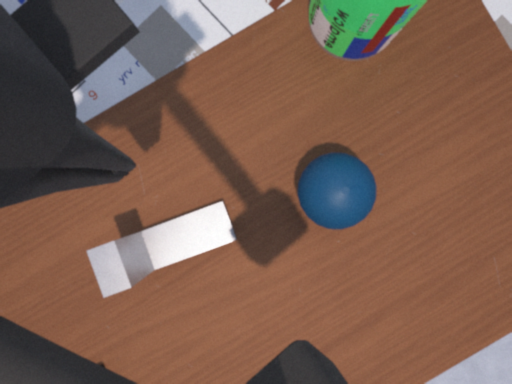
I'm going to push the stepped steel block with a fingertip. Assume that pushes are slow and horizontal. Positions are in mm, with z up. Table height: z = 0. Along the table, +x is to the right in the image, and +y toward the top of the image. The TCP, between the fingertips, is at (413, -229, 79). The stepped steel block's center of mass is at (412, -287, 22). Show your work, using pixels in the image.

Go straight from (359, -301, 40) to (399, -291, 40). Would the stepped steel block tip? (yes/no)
Center of mass: (149, 250)
Path: (66, 275) to (124, 260)
The push is 40 mm up, and the edge of the base is 64 mm past the center of mass.
Tipping takes table friction over about 1.6, and most tables have less.
Answer: no
